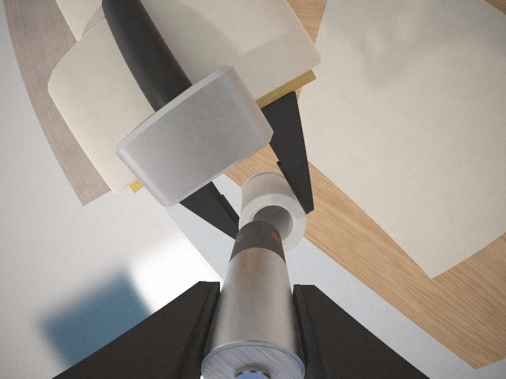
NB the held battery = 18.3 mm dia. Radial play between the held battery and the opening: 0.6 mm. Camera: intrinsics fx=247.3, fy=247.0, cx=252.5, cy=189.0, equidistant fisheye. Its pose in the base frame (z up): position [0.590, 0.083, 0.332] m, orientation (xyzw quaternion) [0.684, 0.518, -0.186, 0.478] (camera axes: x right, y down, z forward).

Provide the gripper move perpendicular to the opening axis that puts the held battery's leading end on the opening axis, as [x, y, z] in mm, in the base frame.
[2.7, 3.7, -5.1]
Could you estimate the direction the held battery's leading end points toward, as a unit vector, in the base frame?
[0.11, -0.82, -0.57]
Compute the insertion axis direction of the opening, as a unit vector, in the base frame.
[0.00, -0.81, -0.59]
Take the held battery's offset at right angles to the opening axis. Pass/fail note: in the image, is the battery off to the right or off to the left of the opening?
Off to the left
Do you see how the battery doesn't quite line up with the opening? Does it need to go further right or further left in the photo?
It needs to go further right.
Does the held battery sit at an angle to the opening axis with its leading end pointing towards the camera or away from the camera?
Away
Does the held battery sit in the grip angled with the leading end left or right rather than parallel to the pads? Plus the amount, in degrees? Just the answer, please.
0 degrees
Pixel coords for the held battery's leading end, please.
(258, 242)
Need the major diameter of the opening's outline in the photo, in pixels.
42
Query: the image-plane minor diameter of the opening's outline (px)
38
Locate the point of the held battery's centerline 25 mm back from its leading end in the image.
(257, 271)
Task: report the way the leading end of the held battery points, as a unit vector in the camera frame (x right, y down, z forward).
[0.03, -0.16, 0.99]
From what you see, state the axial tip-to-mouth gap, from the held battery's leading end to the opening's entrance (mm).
15.7
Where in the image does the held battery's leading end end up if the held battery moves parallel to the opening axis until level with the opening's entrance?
(258, 226)
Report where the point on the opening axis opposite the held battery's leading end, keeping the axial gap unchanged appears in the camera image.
(275, 242)
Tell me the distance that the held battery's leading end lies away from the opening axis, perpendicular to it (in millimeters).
6.8
